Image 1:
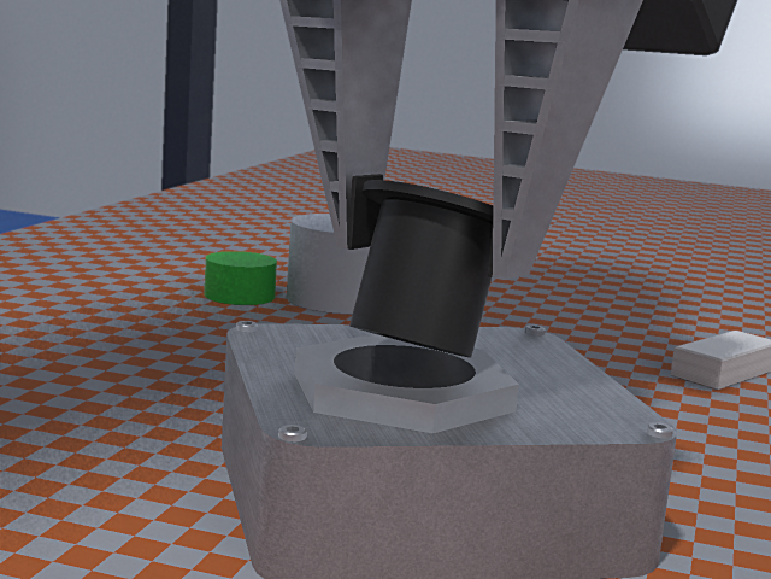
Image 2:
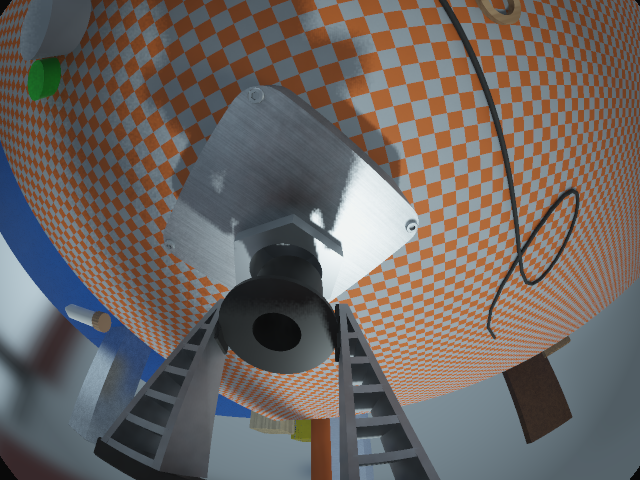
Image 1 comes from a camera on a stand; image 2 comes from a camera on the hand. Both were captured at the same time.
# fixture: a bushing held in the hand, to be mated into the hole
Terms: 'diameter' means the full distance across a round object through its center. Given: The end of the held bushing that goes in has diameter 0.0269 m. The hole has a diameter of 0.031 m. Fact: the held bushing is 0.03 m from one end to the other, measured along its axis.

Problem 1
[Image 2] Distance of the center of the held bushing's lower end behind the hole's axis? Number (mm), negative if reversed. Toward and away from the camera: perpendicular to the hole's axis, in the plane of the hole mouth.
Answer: 1.3
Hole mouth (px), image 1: (404, 365)
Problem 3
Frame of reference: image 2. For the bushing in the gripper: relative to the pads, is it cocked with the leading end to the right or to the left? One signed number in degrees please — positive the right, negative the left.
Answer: 0
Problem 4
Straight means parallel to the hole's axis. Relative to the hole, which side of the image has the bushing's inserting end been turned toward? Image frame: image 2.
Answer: Right
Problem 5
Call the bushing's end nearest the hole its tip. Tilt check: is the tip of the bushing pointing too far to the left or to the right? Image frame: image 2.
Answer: right
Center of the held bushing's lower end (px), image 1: (410, 341)
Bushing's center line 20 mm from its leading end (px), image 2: (281, 313)
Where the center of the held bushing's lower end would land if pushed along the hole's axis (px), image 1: (407, 369)
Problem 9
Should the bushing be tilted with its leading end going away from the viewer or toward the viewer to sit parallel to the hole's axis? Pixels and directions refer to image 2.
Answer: Toward
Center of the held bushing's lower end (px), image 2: (289, 286)
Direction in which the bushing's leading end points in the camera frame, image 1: [-0.25, 0.97, -0.06]
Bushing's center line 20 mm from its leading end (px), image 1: (433, 251)
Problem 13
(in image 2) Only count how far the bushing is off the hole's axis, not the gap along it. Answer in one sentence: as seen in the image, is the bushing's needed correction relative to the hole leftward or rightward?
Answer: Its needed correction is leftward.
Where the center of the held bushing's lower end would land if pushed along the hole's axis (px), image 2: (290, 276)
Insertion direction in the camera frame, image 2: [-0.02, -0.58, 0.82]
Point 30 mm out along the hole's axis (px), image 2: (277, 334)
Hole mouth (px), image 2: (285, 273)
